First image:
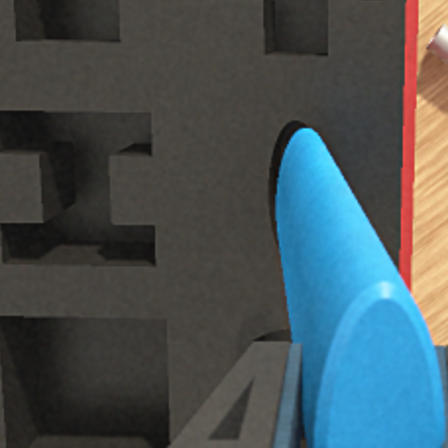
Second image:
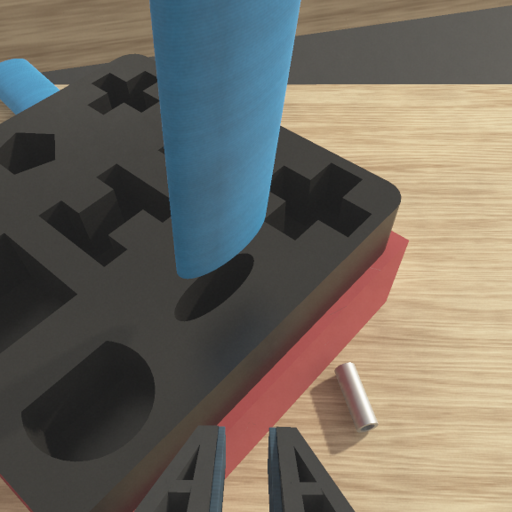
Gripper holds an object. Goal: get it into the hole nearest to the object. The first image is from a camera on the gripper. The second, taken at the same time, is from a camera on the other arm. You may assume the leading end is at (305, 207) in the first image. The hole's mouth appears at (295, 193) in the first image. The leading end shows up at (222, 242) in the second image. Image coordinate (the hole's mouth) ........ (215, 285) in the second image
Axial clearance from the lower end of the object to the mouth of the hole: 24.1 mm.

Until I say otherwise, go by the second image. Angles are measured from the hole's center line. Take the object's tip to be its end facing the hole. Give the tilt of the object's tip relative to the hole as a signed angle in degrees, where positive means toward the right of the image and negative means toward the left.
-5°

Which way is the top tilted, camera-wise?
Toward the camera.

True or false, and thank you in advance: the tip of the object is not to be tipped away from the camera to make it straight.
True

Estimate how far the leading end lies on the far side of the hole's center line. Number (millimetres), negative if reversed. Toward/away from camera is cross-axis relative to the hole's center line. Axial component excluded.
-2.3

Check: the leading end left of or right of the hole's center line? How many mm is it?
Right, 3.9 mm
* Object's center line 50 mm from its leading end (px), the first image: (323, 269)
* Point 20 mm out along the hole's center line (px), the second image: (210, 247)
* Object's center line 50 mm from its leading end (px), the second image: (229, 100)
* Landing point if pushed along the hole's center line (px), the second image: (227, 289)
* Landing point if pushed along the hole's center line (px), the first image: (312, 188)

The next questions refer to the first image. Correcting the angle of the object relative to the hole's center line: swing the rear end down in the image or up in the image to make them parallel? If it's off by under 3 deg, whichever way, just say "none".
none
